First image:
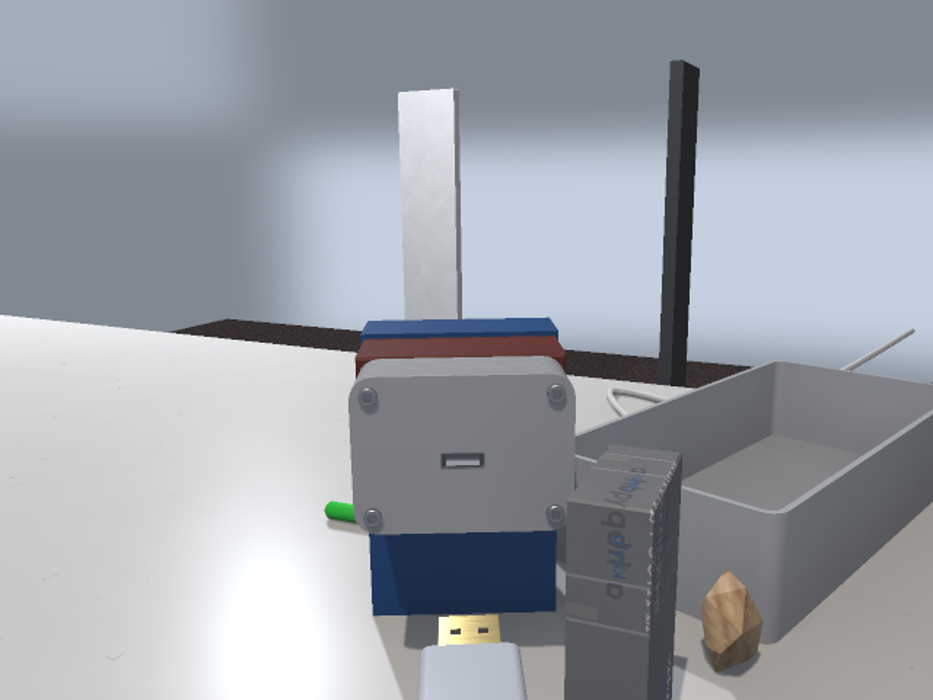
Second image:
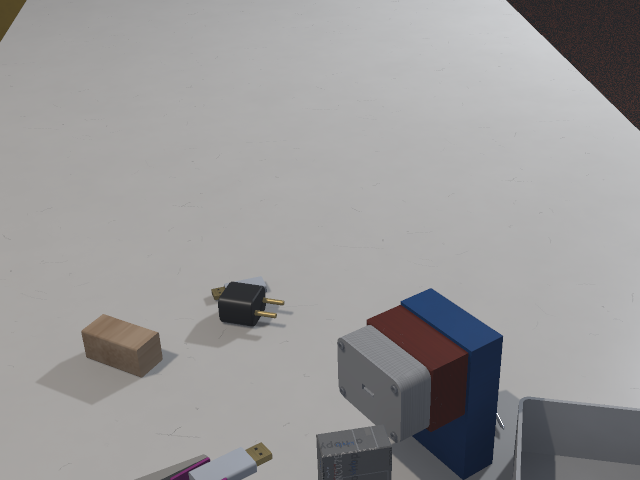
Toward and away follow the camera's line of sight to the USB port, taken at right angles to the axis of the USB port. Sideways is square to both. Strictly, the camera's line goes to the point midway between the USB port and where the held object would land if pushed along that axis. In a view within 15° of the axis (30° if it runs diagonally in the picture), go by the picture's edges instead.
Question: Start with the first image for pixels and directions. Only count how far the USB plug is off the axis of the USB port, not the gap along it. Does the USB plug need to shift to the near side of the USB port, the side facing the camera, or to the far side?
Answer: near
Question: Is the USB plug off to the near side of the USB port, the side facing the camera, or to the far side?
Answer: far
